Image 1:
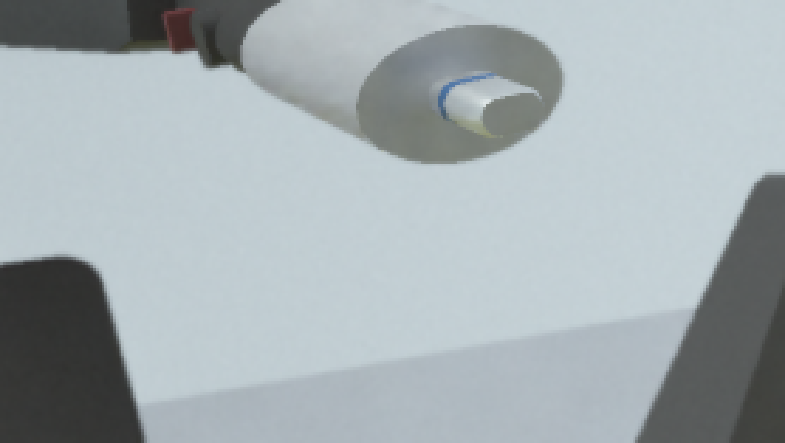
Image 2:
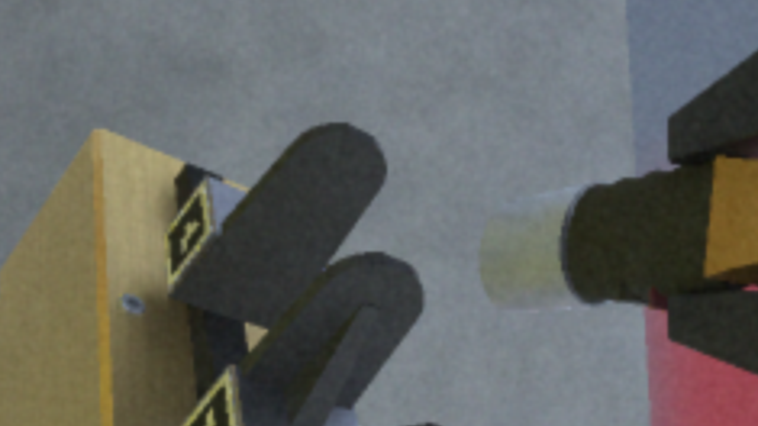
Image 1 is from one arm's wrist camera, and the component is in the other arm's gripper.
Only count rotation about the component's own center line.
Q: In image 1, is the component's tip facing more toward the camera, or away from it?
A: Toward
